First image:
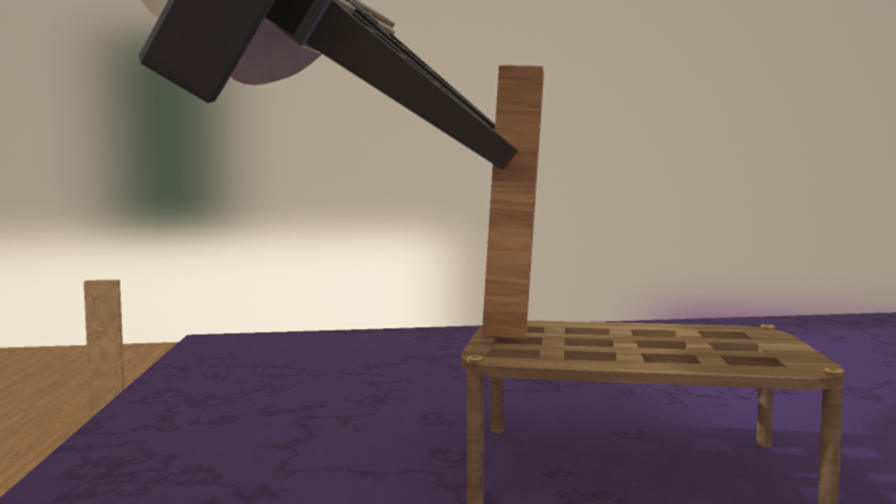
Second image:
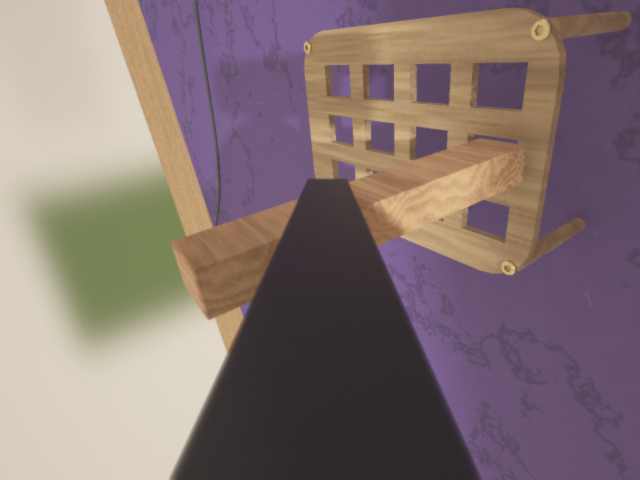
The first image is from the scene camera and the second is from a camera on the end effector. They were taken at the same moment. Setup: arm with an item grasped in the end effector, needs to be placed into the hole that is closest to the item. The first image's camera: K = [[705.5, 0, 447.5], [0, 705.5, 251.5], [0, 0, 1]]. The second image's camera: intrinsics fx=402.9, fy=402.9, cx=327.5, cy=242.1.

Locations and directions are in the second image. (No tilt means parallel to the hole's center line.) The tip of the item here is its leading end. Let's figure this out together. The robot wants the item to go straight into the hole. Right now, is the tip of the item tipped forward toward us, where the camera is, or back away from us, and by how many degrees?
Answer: Forward toward us, 3.9 degrees.

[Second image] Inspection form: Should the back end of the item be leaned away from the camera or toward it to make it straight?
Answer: The back end should be leaned 3.9° toward the camera.

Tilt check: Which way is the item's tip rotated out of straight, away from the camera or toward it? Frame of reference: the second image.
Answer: The tip is rotated 3.9° toward the camera.

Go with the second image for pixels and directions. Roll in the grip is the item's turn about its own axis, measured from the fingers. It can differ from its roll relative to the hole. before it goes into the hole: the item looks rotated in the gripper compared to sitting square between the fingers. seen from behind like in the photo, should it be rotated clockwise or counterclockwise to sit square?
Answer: clockwise

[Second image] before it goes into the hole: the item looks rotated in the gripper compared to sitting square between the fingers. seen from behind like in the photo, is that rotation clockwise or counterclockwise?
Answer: counterclockwise

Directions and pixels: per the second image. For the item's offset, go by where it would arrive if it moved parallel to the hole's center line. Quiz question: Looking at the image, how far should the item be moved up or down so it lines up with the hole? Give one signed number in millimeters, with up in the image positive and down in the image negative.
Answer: +1.8 mm

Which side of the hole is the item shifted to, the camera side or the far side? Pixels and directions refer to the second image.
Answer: The camera side, 4.4 mm.
